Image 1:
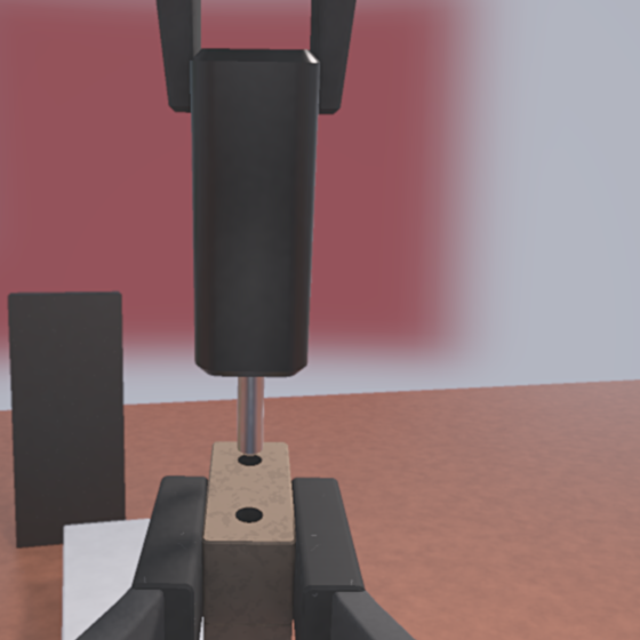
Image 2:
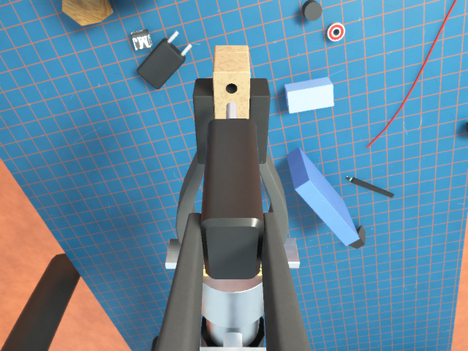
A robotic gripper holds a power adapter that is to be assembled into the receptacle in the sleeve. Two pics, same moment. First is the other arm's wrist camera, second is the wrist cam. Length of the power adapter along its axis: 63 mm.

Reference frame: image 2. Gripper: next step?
It's lined up and straight, so push it straight in.
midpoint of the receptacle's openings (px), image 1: (249, 485)
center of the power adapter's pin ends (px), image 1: (250, 424)
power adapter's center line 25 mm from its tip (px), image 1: (252, 292)
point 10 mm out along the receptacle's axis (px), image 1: (250, 437)
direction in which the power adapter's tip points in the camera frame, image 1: [-0.01, 0.94, 0.34]
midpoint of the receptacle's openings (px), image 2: (231, 107)
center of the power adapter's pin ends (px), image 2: (231, 124)
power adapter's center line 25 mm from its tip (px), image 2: (231, 166)
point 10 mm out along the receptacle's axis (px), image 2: (231, 120)
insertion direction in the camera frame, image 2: [-0.01, -0.71, 0.70]
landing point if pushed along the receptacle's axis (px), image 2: (231, 107)
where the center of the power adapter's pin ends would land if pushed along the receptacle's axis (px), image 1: (249, 485)
